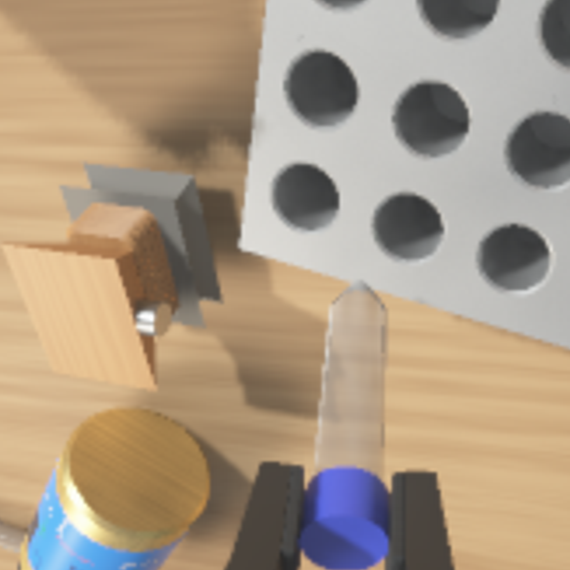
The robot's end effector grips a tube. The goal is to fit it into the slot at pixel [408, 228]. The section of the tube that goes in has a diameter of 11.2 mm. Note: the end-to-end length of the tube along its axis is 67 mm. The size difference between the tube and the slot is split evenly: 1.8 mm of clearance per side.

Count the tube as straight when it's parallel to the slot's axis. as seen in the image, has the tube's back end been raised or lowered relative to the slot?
it's been lowered.

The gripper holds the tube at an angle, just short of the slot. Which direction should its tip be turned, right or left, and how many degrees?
Right, 14 degrees

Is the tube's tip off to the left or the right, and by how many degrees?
The left, 14°

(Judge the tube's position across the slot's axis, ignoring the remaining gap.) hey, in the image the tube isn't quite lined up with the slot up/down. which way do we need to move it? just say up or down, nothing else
up

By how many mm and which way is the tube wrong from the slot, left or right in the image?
6.5 mm left

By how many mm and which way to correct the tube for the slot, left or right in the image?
6.5 mm right

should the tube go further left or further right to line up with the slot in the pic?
further right
